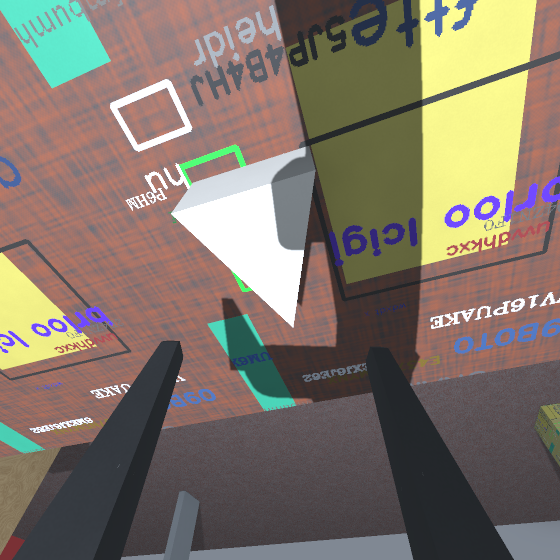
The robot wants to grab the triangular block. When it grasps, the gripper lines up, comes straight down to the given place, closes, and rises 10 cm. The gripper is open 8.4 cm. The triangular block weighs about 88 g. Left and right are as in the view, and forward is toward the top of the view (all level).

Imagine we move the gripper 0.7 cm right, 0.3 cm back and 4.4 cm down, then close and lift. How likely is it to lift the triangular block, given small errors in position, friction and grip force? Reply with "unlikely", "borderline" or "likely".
borderline
